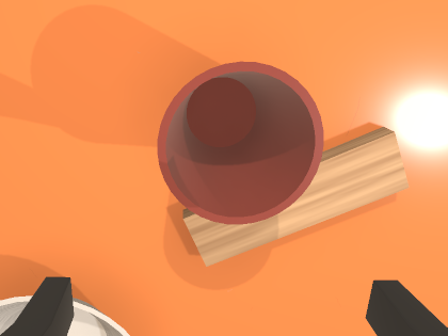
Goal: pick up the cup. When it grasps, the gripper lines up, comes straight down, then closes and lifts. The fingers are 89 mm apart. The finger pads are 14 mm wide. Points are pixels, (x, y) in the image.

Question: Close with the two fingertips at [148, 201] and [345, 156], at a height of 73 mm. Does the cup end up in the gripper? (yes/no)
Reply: yes
